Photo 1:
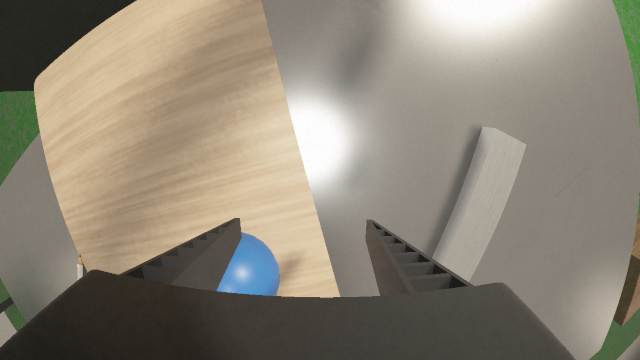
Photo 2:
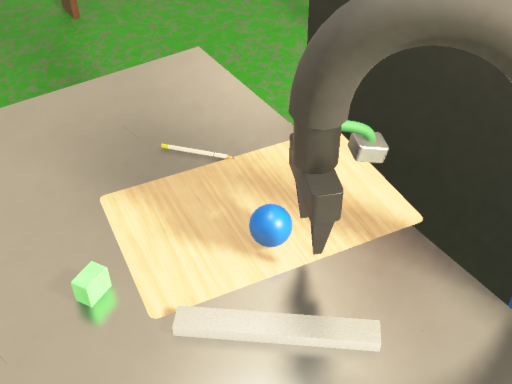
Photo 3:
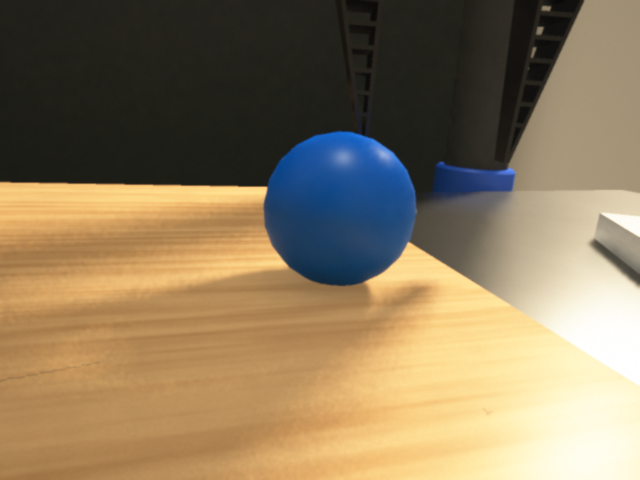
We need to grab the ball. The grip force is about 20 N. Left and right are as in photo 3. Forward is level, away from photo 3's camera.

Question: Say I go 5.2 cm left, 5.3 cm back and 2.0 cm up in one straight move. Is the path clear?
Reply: Yes
